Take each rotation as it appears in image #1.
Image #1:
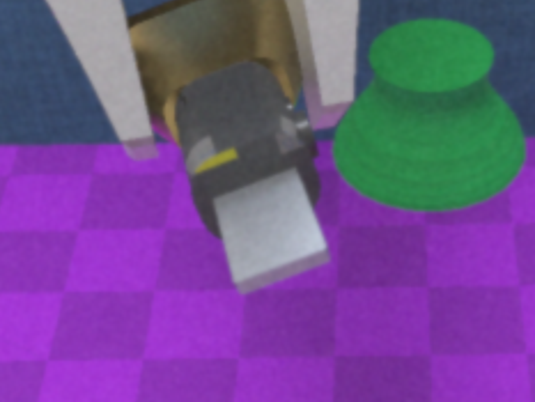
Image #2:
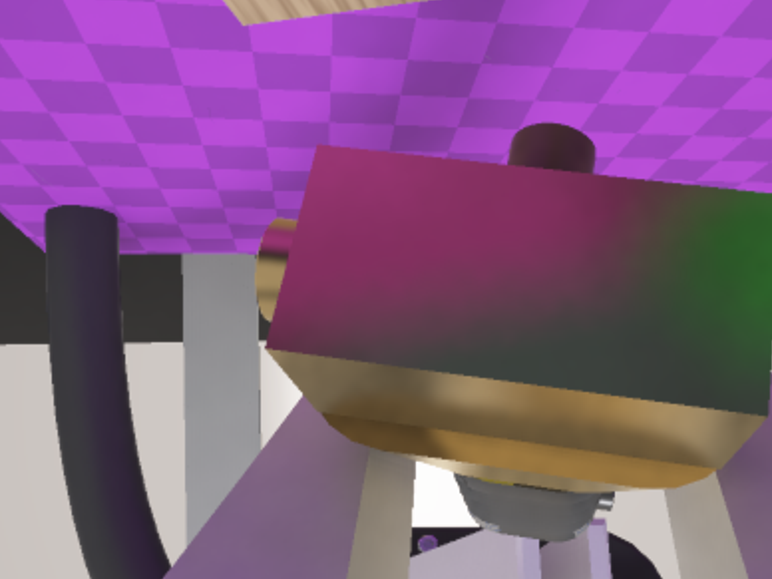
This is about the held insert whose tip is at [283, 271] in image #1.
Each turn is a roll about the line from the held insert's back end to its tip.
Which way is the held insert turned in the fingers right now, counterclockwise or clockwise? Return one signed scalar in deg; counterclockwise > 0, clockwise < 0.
+12
